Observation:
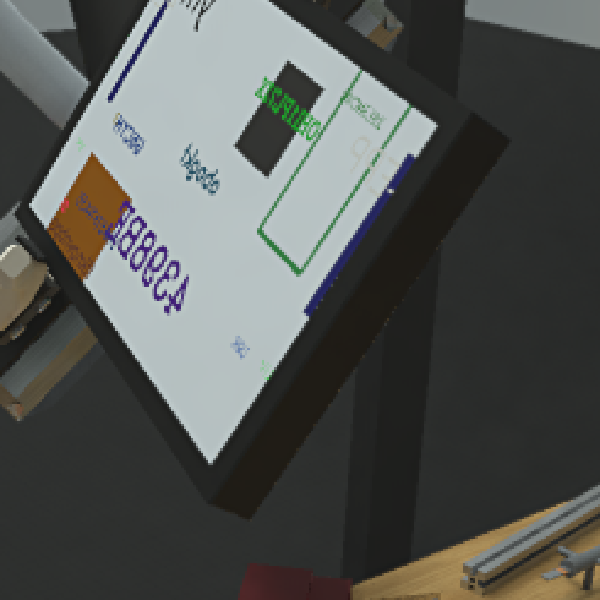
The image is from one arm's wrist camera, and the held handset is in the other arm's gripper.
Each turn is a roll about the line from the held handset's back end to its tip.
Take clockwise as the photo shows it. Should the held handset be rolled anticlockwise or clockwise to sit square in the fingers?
Clockwise
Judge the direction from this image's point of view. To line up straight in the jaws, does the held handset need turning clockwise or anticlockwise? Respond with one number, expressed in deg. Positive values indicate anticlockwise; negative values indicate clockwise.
-15
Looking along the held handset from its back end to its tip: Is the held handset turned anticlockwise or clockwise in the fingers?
Clockwise
